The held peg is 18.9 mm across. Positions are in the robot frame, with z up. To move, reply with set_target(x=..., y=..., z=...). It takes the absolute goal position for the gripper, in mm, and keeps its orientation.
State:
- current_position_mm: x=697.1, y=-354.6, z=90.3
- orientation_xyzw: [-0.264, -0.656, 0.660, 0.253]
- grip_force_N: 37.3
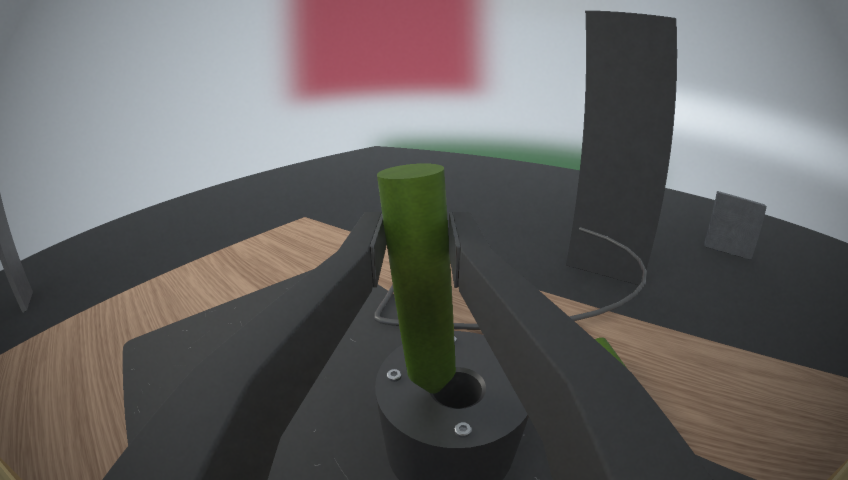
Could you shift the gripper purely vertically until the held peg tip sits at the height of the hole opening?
set_target(x=697.1, y=-354.6, z=87.9)
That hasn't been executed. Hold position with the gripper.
set_target(x=697.1, y=-354.6, z=90.3)
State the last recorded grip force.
37.3 N
